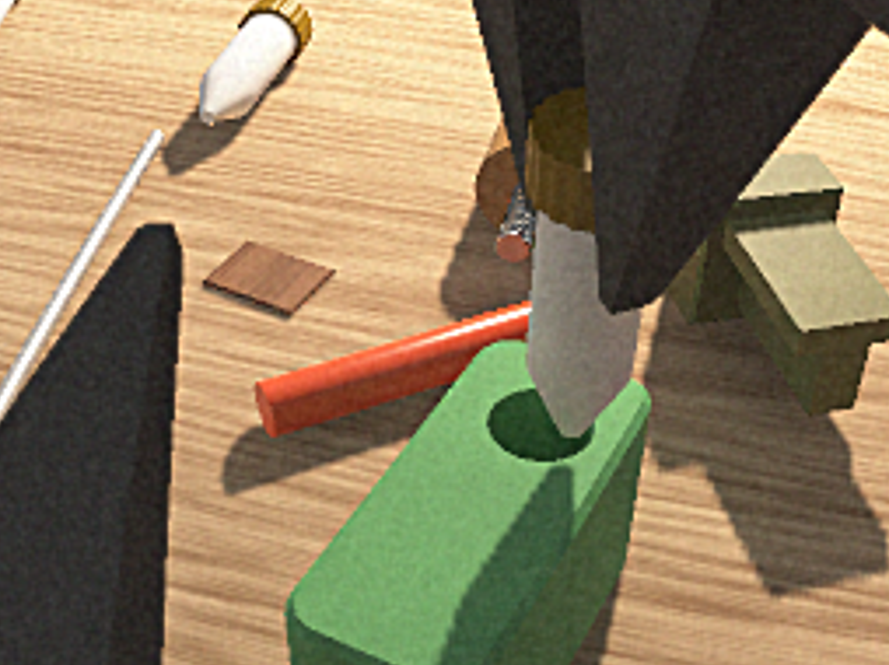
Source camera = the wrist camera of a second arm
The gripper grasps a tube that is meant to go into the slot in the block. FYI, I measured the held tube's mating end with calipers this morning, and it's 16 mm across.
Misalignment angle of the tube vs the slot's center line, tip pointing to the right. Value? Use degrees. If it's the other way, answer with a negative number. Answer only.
-1
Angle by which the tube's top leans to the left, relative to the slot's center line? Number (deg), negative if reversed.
-1
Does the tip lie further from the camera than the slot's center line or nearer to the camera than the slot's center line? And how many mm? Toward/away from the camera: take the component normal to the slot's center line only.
Nearer, 4.1 mm
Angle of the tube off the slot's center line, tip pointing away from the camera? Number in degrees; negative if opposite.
5
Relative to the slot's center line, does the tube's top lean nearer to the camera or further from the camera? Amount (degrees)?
Nearer, 5°
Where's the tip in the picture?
(571, 428)
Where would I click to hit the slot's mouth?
(541, 424)
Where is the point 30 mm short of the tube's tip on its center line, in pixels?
(589, 283)
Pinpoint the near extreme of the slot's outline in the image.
(537, 461)
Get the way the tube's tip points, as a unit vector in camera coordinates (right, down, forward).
[-0.03, 0.73, 0.68]
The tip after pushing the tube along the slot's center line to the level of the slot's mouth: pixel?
(569, 444)
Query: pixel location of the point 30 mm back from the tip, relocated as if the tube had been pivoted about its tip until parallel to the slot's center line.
(587, 272)
